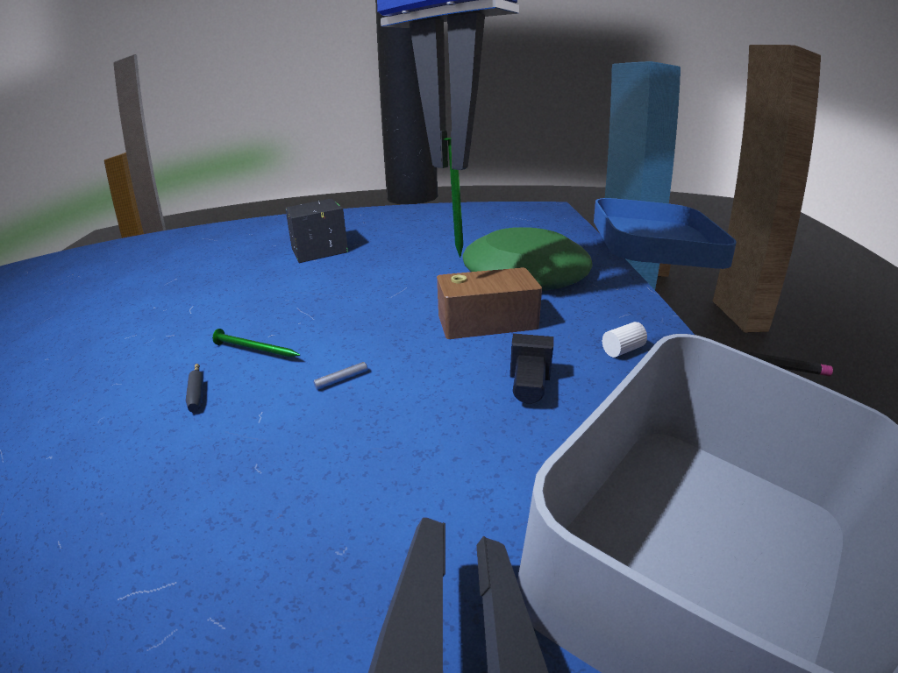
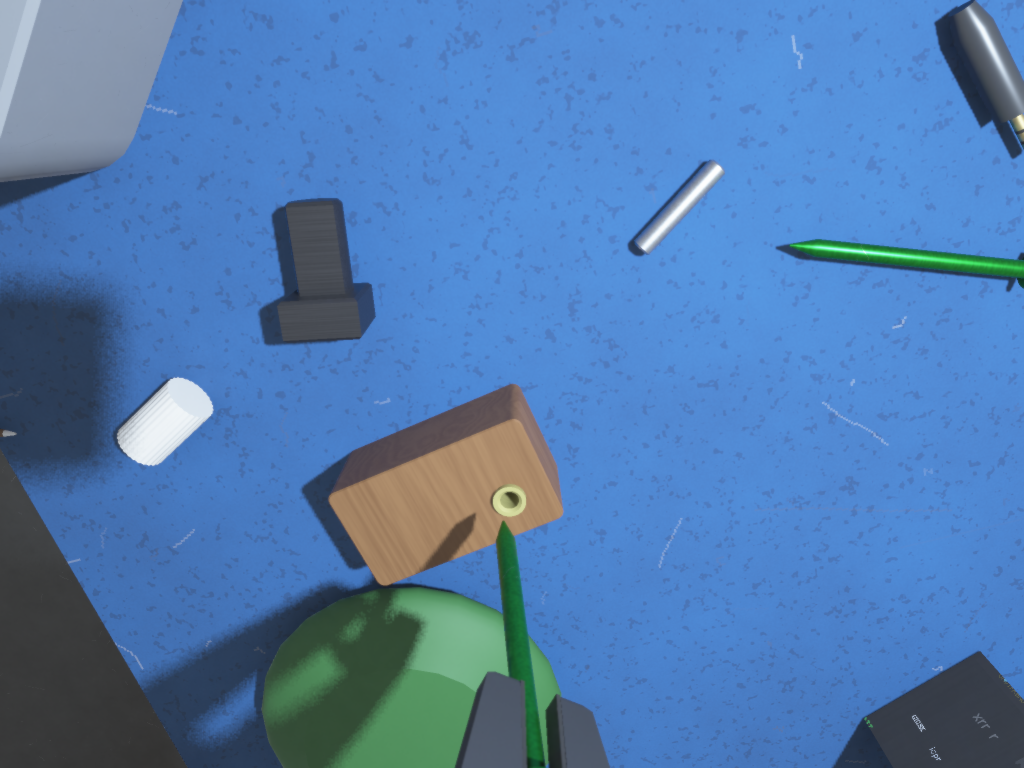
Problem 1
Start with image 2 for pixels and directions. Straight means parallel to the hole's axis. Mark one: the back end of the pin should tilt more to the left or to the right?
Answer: left

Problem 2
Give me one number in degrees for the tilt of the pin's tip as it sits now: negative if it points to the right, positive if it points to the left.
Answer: +5°

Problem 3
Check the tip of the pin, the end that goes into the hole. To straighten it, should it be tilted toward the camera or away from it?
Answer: Away from it

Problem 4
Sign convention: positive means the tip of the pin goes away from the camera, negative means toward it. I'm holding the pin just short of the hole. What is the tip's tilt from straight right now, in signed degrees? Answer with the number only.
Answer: -9

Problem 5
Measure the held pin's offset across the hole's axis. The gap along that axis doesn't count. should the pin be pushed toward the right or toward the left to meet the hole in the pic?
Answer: toward the right

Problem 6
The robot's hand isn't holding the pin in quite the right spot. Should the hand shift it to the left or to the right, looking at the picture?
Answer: It should shift it to the right.

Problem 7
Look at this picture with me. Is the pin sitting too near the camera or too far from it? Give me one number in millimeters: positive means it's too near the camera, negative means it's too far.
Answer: +2.7 mm

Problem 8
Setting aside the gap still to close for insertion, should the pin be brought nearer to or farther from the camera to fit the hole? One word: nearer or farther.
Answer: farther
